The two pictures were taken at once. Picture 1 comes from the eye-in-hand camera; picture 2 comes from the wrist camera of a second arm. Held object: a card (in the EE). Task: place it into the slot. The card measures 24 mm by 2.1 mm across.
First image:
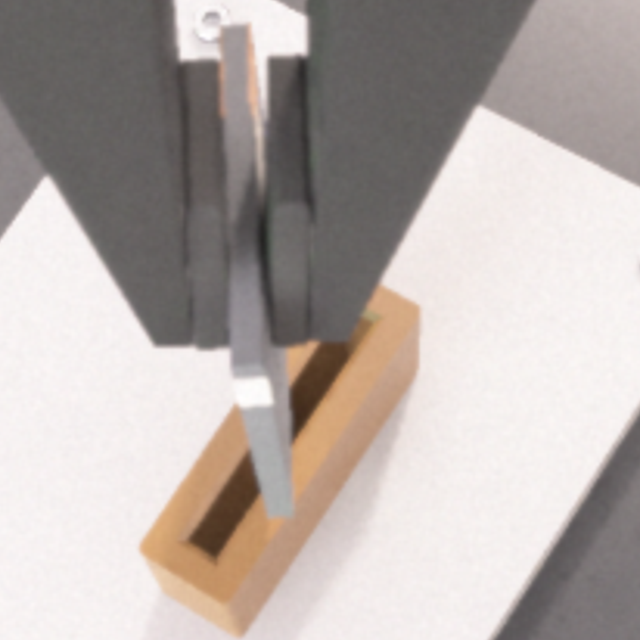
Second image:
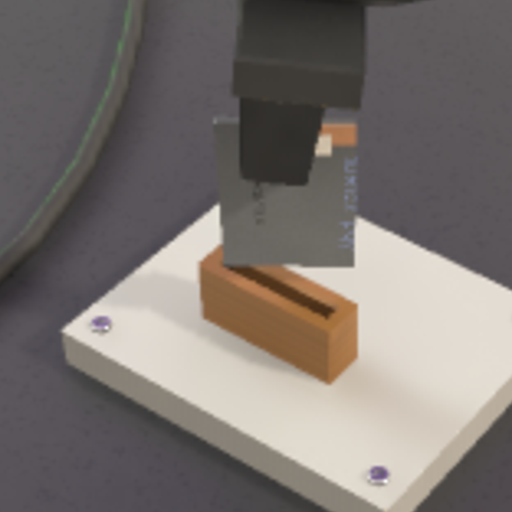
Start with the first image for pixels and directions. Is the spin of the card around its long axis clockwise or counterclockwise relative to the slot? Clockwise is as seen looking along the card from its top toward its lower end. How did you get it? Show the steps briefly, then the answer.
Across its lower end, its midline runs from (263, 380) to (288, 378)
Matched to the slot, that would run from (265, 373) to (286, 385)
So it's rolled about 35° counterclockwise
Answer: counterclockwise
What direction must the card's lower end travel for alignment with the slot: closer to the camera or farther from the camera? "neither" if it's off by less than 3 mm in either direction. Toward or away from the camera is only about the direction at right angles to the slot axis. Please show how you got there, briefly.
The first image: lower end at (275, 379), slot at (280, 428)
The second image: lower end at (289, 263), slot at (277, 284)
Let g be the gap along the axis, d the offset away from the first image's camera, and s the offset to the right in the first image
s ≈ 0.4 mm
In the first image it looks 4.0 mm out along the axis: 0.35 g + 0.94 d = 4.0
In the second image it looks 3.8 mm out along the axis: 0.74 g + 0.05 d - 0.67 s = 3.8
Solving: g = 5.3 mm, d = 2.3 mm
Answer: neither
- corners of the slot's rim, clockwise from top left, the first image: (344, 303), (374, 319), (215, 557), (185, 538)
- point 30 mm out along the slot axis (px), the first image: (251, 276)
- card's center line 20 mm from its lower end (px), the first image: (256, 273)
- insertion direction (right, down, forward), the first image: [0.13, 0.22, 0.97]
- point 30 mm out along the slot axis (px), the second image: (272, 155)
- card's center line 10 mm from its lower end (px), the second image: (288, 221)
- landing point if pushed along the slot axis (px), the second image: (290, 284)
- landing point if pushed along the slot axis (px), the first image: (280, 402)
